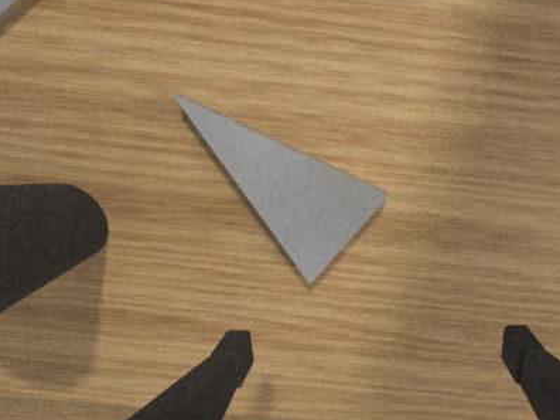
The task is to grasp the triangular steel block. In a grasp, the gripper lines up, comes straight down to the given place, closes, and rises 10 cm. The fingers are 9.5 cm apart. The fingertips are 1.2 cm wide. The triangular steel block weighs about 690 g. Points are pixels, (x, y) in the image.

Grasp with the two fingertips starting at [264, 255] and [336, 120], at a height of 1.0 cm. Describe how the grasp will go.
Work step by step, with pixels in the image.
Way in: clear.
The fingers overlap it by 0.8 cm from their tips.
Width at the pads: 5.4 cm
Once gripped, the pads press on it about 15° from head-on.
Weight: about 690 g
Center of mass: [296, 194], 0.2 cm horizontally from the middle of where it's gripped
The pads can hold that.
Answer: It's held firmly, and lifts cleanly.
